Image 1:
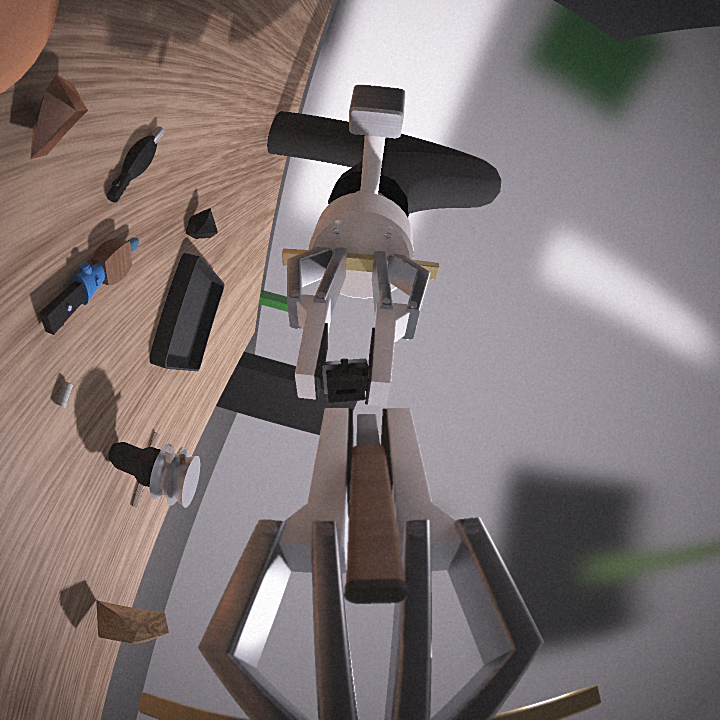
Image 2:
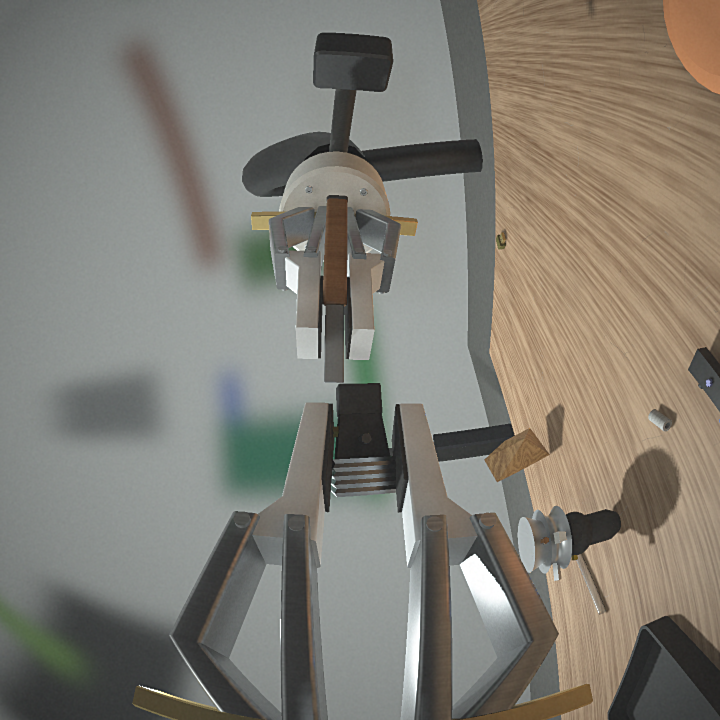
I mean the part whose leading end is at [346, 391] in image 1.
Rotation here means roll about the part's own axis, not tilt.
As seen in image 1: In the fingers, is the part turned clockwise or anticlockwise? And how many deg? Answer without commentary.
10° anticlockwise
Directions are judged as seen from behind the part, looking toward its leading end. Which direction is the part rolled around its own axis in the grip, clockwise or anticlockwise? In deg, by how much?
10° clockwise
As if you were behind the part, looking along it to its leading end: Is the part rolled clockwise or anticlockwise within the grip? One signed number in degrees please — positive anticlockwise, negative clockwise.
-10
